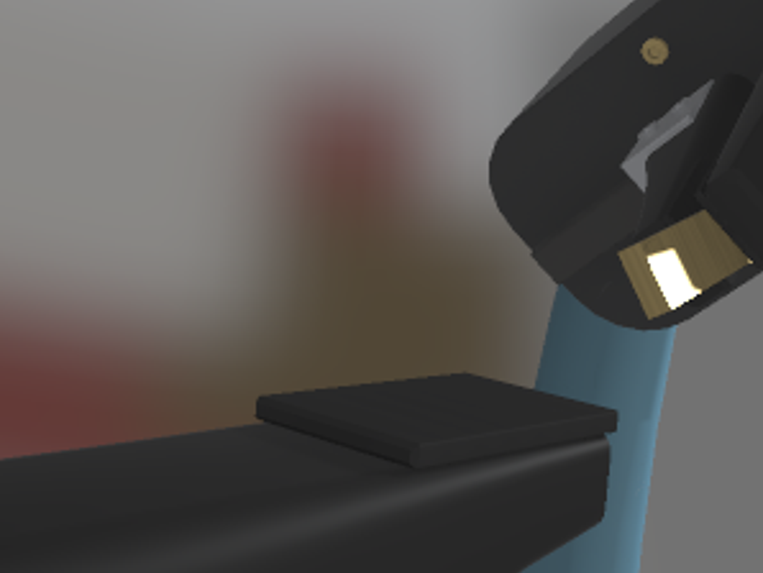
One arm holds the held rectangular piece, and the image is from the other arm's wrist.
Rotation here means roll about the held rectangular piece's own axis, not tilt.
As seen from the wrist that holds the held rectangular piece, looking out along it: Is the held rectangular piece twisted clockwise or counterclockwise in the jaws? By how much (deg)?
9 degrees counterclockwise

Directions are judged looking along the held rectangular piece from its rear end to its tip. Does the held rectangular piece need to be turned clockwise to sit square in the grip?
Yes
